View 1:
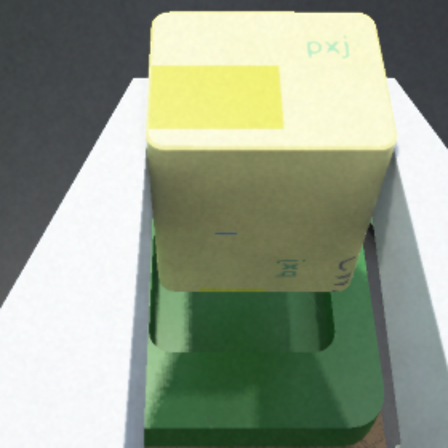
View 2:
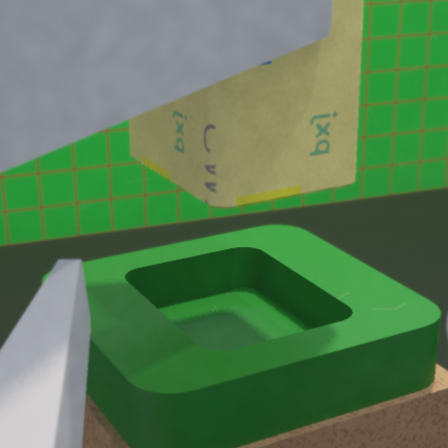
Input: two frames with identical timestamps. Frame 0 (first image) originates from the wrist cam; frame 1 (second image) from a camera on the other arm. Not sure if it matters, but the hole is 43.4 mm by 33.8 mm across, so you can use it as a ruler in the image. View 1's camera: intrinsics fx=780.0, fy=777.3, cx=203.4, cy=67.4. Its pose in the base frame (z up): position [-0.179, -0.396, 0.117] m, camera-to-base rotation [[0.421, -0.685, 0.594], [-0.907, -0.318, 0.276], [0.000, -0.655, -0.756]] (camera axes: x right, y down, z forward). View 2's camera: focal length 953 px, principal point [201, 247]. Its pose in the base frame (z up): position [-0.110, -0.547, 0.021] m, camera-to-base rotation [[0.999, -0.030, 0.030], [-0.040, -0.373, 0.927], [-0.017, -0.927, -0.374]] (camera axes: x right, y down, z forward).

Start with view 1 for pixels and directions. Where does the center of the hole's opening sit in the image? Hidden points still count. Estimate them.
[240, 283]

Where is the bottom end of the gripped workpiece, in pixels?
[252, 226]

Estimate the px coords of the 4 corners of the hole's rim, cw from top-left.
[154, 221], [322, 221], [337, 352], [147, 352]

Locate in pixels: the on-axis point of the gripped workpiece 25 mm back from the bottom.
[258, 162]

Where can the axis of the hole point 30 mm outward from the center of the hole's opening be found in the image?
[245, 220]

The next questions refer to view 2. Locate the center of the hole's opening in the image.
[233, 292]

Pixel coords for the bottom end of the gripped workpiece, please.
[237, 168]

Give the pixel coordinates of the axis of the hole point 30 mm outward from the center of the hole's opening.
[232, 152]

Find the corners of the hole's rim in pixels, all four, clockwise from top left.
[117, 272], [252, 243], [363, 315], [209, 355]

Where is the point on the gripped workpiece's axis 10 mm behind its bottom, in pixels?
[237, 118]

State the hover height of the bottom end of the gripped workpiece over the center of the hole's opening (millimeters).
27.2

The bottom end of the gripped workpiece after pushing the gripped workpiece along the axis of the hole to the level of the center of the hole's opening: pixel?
[237, 295]

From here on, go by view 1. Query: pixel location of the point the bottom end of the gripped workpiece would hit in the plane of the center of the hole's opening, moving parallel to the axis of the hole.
[247, 282]

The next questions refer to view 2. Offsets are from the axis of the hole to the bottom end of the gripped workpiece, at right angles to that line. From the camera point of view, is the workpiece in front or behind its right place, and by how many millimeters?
In front, 1.4 mm

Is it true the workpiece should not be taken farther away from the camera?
No

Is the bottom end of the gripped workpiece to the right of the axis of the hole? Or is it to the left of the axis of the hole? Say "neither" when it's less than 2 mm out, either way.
neither

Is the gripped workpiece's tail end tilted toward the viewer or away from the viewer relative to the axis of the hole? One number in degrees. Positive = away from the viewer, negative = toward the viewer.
-0.1
